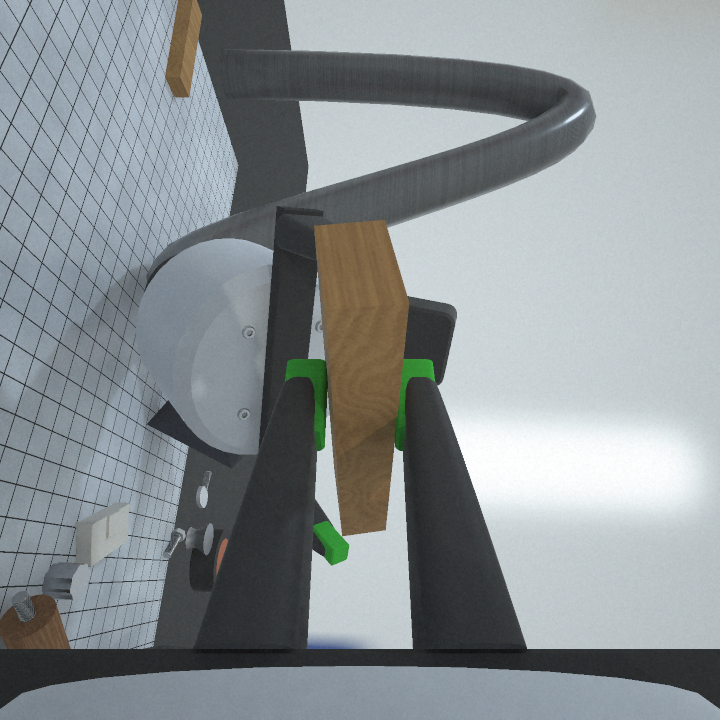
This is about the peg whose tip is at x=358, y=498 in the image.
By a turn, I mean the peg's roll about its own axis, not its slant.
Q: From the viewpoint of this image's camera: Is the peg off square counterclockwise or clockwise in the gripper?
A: Counterclockwise
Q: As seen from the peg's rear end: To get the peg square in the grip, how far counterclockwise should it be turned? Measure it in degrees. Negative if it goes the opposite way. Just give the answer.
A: -8
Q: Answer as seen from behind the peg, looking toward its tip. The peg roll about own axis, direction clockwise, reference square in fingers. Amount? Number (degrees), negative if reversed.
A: -8
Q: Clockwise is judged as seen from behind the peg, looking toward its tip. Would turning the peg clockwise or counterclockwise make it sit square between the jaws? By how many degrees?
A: 8° clockwise
